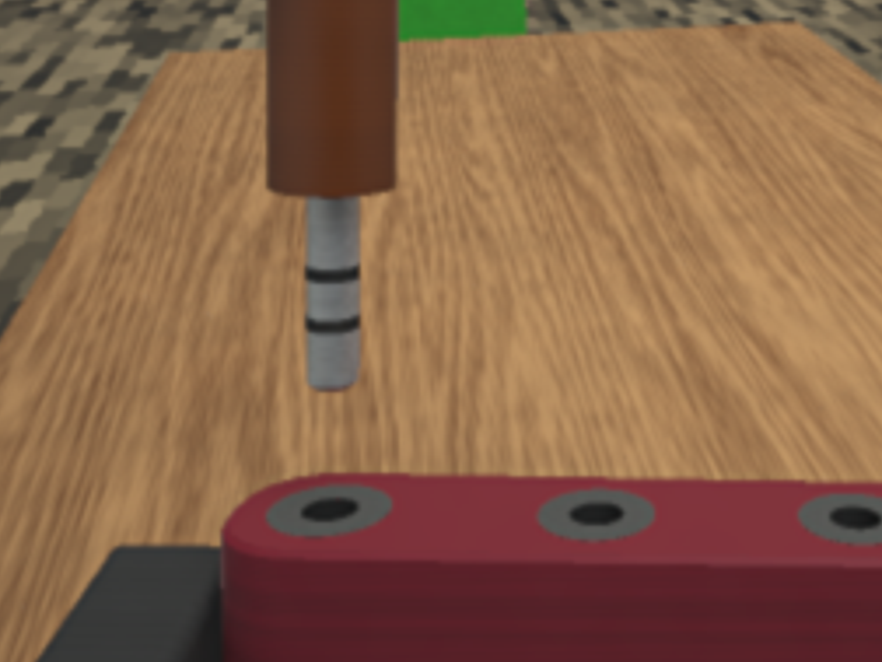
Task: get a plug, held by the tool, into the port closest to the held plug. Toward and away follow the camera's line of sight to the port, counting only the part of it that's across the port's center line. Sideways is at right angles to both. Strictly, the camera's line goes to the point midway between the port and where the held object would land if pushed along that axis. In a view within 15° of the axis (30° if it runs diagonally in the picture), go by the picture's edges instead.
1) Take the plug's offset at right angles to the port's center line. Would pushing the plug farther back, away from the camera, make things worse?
No
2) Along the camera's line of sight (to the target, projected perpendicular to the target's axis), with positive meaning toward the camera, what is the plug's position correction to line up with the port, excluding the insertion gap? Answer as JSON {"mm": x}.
{"mm": -6.9}
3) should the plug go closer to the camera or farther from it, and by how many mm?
farther from the camera, 6.9 mm
